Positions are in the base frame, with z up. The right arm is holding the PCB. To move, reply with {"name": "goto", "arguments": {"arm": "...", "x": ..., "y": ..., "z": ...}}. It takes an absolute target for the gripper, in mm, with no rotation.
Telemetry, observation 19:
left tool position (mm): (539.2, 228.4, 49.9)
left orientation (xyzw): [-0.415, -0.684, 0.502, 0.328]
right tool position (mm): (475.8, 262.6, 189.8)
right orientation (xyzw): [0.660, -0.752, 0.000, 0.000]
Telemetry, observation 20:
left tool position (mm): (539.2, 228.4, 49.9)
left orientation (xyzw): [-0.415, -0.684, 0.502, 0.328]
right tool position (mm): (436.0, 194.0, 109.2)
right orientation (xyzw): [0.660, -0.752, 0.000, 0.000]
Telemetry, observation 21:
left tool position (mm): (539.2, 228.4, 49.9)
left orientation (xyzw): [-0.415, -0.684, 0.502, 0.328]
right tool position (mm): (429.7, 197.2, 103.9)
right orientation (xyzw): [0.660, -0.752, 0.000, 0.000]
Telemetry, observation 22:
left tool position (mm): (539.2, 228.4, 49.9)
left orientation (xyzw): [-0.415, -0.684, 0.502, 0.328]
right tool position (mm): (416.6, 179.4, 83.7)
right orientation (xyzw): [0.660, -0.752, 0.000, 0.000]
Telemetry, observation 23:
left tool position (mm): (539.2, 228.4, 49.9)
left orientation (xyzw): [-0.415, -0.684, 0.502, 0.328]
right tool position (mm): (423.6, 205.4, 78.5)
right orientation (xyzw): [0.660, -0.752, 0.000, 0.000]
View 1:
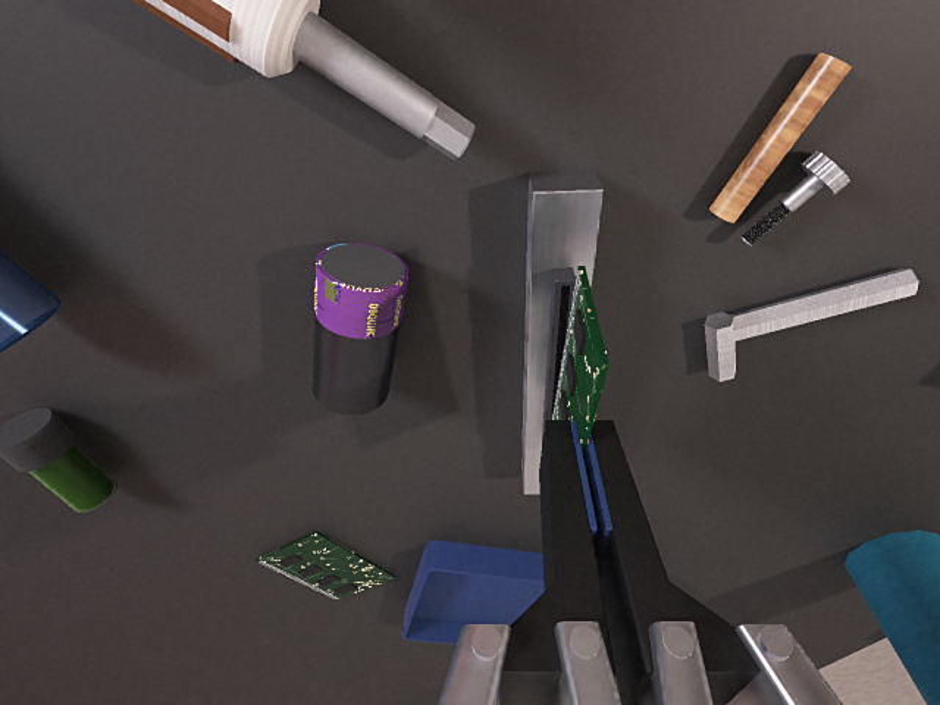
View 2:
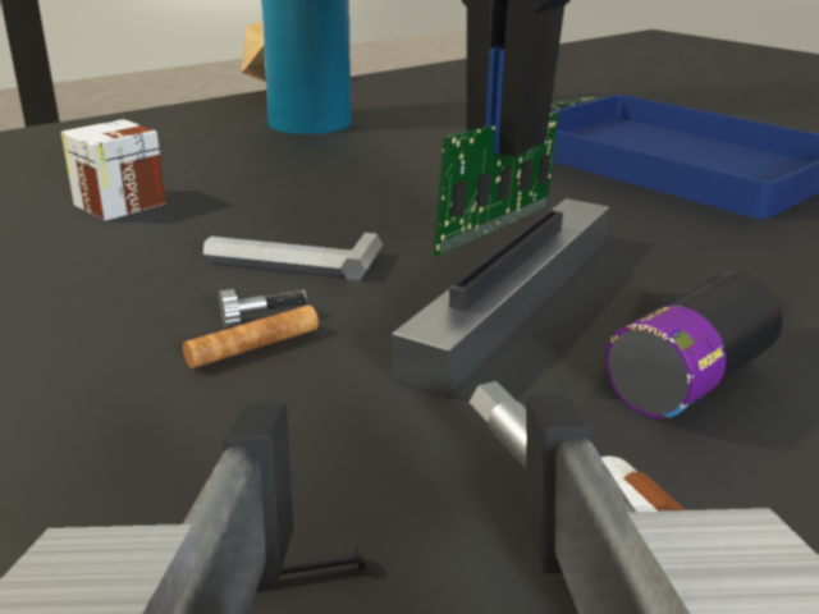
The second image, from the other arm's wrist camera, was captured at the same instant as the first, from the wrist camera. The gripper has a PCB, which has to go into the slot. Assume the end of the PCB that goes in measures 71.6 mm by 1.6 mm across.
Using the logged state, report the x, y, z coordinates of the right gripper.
(423.6, 205.4, 78.5)

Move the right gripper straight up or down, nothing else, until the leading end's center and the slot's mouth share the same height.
{"name": "goto", "arguments": {"arm": "right", "x": 423.6, "y": 205.4, "z": 67.9}}

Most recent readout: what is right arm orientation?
[0.660, -0.752, 0.000, 0.000]
